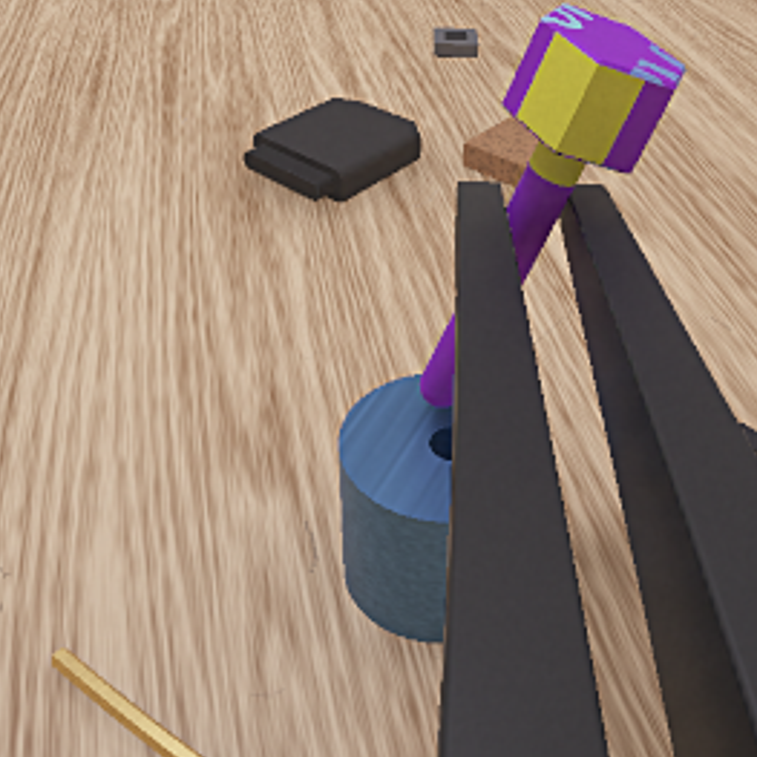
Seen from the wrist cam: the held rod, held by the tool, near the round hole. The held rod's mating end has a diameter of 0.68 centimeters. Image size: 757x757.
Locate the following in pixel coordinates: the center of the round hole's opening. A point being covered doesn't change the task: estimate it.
(454, 443)
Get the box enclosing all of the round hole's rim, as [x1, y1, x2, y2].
[429, 426, 479, 461]
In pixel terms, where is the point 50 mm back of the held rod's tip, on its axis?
(577, 122)
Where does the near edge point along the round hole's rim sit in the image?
(453, 461)
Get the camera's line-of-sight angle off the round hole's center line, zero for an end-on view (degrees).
45°
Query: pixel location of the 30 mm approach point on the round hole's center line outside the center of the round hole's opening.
(465, 278)
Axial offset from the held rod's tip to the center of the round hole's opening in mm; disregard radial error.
1.3 mm
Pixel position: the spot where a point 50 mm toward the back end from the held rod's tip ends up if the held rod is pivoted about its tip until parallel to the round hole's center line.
(448, 99)
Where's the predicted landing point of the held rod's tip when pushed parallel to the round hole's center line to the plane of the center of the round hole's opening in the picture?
(433, 406)
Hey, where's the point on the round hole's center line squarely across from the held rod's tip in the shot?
(454, 437)
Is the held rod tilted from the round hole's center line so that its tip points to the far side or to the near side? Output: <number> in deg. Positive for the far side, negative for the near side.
-1
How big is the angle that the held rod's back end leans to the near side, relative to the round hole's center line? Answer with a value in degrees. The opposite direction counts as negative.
-1
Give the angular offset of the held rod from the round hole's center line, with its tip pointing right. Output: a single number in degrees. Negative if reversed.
-19
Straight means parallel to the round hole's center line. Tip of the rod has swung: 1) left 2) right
1
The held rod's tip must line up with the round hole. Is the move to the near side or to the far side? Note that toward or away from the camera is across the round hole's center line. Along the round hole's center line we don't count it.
Near side
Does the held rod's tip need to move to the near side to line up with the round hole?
Yes
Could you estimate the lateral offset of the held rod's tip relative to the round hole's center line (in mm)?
8.5 mm
